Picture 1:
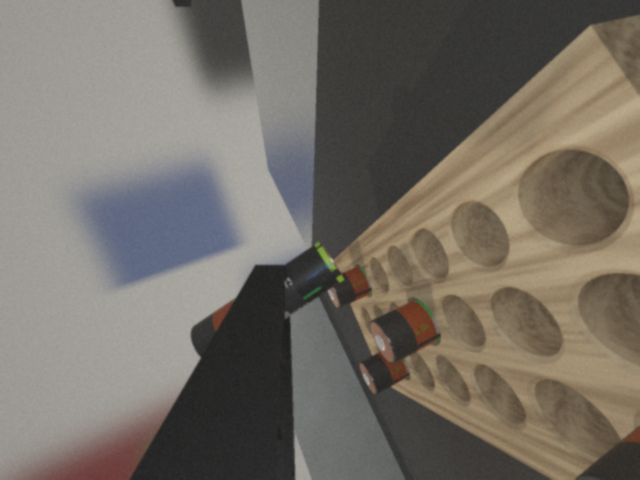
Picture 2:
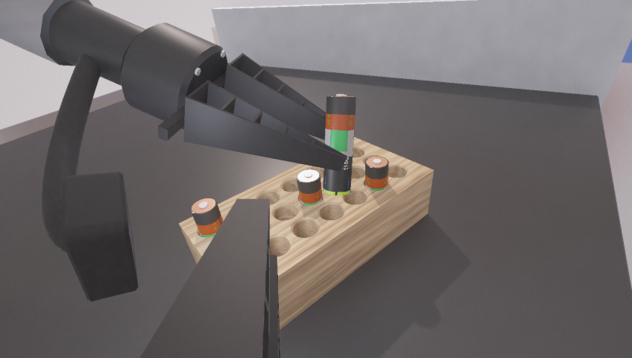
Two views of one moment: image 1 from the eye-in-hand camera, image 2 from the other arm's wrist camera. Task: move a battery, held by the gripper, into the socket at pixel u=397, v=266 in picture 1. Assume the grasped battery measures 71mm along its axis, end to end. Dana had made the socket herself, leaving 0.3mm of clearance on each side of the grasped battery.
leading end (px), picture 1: (332, 259)
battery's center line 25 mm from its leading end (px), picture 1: (287, 290)
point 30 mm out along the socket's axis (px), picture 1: (343, 289)
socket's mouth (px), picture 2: (331, 210)
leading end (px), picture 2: (336, 191)
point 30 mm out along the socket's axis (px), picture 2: (329, 182)
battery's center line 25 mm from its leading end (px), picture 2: (338, 159)
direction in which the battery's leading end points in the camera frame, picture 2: [-0.03, 0.97, 0.25]
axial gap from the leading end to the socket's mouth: 31 mm
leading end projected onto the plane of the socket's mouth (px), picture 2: (338, 222)
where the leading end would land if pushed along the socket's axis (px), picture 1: (389, 237)

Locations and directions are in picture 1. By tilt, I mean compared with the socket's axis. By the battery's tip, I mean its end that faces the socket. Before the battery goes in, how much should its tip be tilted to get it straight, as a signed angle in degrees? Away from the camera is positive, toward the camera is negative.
+17.2°

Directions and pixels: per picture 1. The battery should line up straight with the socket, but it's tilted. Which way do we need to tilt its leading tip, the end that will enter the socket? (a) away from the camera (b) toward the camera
a

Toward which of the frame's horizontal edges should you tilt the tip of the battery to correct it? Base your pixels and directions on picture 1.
Toward the bottom edge

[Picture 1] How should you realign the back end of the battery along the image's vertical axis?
Tilt it up

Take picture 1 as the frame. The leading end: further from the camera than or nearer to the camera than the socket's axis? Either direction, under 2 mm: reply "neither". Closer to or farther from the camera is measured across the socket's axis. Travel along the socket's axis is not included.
nearer

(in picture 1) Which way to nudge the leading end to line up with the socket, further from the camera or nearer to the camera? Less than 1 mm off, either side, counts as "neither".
further

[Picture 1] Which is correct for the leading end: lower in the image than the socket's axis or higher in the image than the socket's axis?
higher
